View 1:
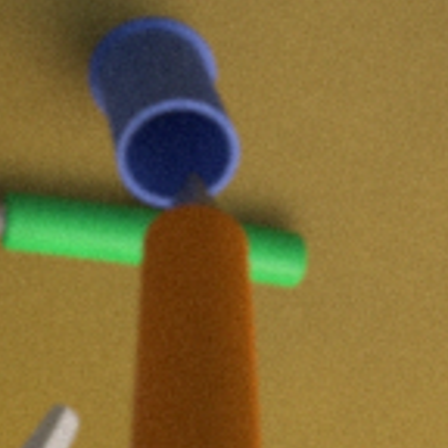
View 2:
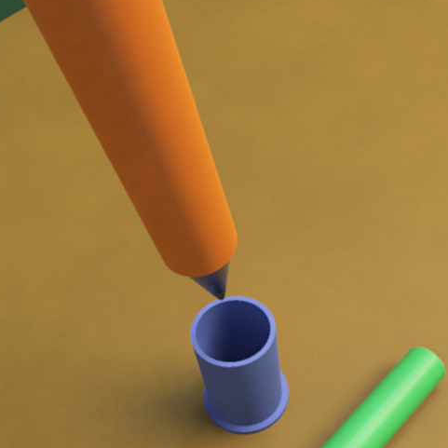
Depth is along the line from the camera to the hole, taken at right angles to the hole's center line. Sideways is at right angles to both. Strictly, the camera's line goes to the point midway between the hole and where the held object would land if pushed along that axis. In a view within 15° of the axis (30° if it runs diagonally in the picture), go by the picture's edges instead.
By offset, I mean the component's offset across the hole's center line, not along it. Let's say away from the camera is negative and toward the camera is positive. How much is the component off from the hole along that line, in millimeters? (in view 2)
-2 mm
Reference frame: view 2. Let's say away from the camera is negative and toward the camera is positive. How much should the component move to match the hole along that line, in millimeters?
+2 mm
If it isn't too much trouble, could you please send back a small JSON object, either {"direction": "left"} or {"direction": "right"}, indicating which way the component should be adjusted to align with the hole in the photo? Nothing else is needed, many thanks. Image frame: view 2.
{"direction": "right"}
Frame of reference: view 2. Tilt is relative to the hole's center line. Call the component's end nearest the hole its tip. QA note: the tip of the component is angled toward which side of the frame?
Right
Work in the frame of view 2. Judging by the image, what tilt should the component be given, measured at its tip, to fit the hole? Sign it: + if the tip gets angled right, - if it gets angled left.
-6°
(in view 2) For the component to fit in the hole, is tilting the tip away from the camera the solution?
No
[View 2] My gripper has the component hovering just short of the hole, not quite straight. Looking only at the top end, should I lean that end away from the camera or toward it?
Away from the camera.
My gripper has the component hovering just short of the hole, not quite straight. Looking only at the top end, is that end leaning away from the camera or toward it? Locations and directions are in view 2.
Toward the camera.
